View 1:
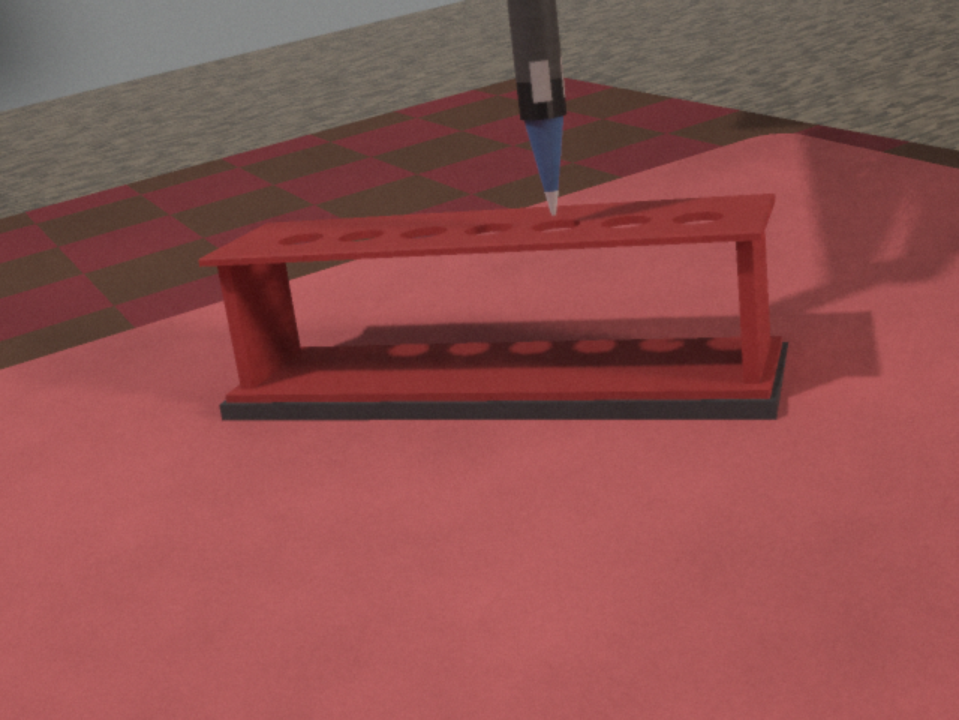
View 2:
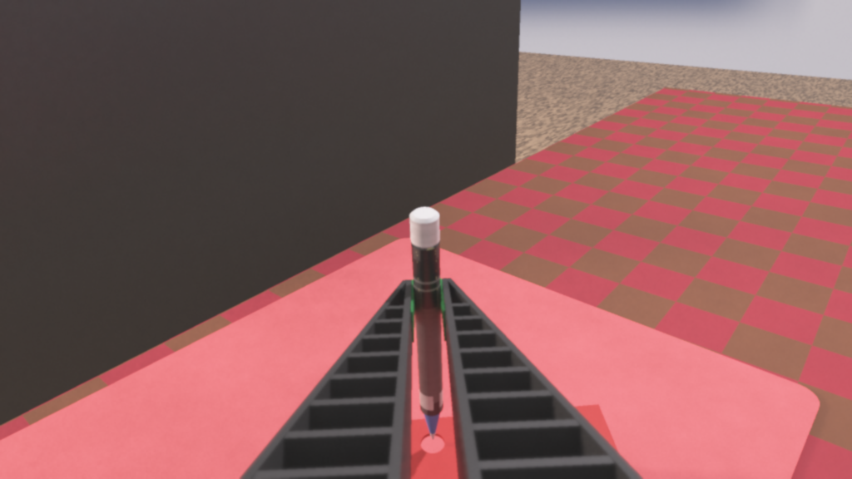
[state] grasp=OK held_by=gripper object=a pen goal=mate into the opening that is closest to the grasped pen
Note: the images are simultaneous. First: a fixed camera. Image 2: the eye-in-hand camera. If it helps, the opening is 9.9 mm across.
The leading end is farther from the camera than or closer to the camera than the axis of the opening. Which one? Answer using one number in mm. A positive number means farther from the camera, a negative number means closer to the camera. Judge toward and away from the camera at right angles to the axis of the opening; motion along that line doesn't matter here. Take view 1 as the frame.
-0.1
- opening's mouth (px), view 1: (556, 225)
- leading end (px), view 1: (553, 214)
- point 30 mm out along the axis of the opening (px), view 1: (539, 71)
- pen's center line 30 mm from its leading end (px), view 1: (537, 60)
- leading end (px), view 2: (432, 439)
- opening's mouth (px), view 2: (432, 442)
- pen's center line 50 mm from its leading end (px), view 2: (429, 348)
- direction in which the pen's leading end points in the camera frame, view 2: [0.02, 0.84, 0.54]
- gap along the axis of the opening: 2.2 mm
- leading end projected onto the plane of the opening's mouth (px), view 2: (433, 442)
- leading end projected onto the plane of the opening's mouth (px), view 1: (555, 225)
